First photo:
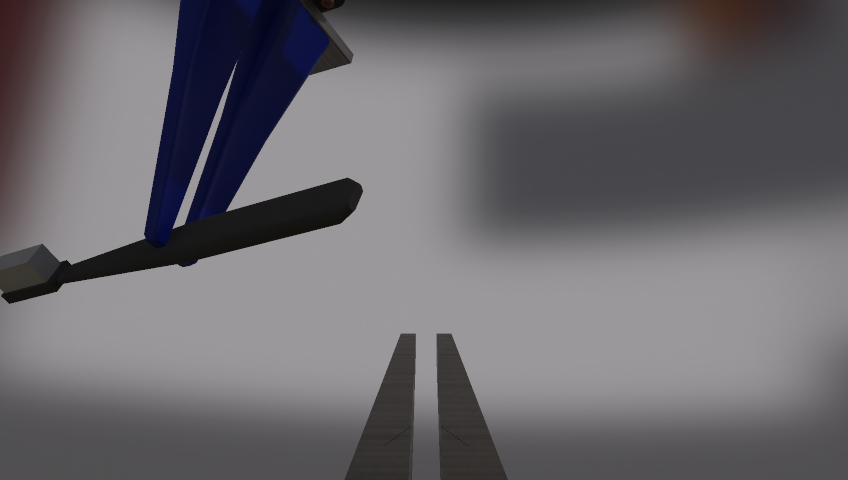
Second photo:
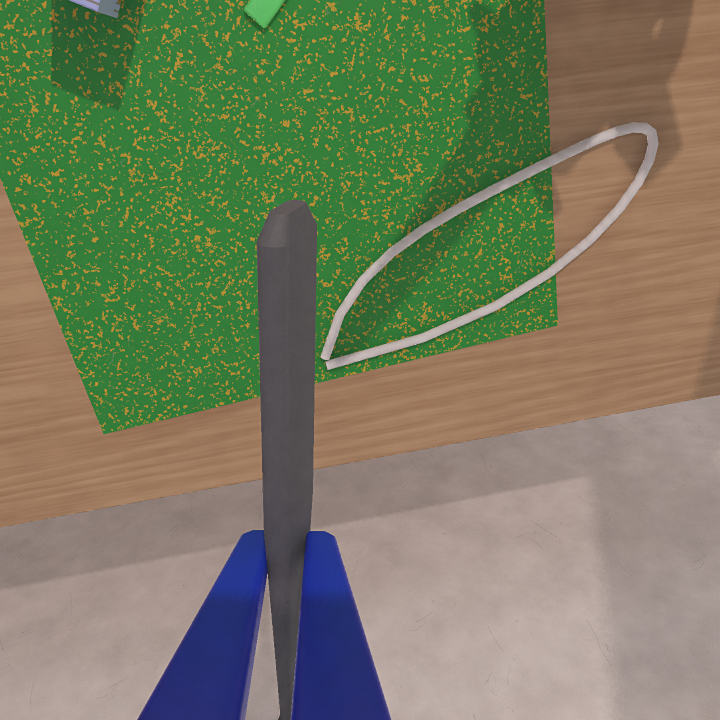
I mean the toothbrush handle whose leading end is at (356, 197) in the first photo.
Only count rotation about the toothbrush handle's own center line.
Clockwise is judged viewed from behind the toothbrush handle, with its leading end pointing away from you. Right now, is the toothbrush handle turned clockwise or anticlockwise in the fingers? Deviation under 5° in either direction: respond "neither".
Anticlockwise

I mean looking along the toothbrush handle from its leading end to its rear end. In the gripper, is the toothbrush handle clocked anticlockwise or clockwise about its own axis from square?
Clockwise

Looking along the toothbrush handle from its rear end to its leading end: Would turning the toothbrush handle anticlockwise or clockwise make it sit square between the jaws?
Clockwise
